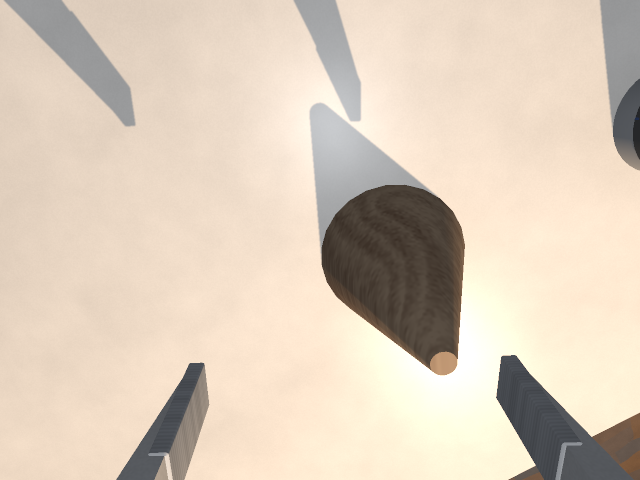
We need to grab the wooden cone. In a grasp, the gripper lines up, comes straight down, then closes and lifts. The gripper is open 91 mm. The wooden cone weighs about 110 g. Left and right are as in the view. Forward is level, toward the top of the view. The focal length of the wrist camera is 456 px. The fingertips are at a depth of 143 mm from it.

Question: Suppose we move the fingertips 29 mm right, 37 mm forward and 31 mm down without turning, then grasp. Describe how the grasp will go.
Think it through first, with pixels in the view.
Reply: Open fingertips: (301, 238) and (558, 232)
Their height above the table: 77 mm
Way in: clear.
Between the pads: nothing. They close 17 mm to the side of it.
Answer: The fingers miss it, and close on air.

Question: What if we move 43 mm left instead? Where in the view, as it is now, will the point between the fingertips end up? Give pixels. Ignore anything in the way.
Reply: (215, 381)

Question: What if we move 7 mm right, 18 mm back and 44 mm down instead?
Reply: (360, 353)
